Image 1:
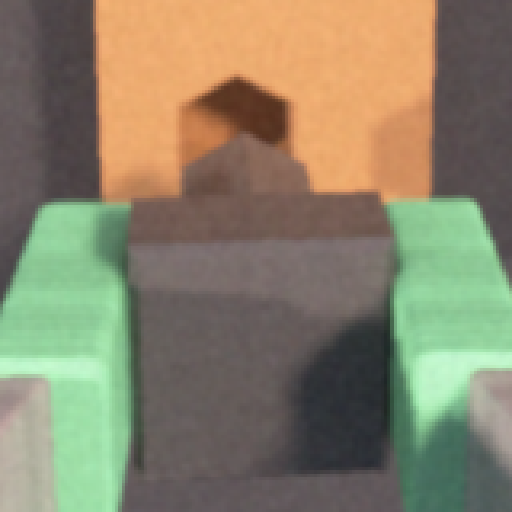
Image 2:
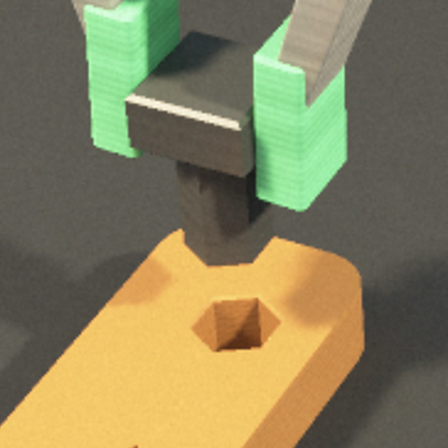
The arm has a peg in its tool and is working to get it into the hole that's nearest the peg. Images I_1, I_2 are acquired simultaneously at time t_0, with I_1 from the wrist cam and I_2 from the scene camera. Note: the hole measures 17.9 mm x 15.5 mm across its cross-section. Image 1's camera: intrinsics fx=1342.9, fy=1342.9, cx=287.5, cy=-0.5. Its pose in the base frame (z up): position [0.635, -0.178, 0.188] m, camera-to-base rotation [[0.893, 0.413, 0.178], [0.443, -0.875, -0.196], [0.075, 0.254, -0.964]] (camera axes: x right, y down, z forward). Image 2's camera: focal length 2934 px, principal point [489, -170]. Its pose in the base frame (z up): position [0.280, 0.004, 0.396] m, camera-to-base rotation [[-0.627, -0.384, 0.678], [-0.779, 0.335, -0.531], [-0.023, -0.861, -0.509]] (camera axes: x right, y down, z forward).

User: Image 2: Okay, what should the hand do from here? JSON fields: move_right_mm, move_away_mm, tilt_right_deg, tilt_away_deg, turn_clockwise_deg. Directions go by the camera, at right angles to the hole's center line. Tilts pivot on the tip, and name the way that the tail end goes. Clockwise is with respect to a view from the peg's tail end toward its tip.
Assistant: {"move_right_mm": 0.0, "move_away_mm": 0.0, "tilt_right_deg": 0, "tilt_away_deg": 0, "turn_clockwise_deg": 0}
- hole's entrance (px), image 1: [237, 139]
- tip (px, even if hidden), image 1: [243, 196]
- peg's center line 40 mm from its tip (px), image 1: [263, 363]
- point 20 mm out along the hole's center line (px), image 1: [244, 197]
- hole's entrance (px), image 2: [236, 322]
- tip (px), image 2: [229, 244]
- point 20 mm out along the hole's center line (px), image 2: [229, 242]
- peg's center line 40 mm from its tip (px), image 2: [214, 77]
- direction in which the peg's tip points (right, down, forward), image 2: [0.03, 0.86, 0.51]
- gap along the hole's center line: 19.5 mm
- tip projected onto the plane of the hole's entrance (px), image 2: [236, 322]
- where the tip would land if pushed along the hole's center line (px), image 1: [237, 139]
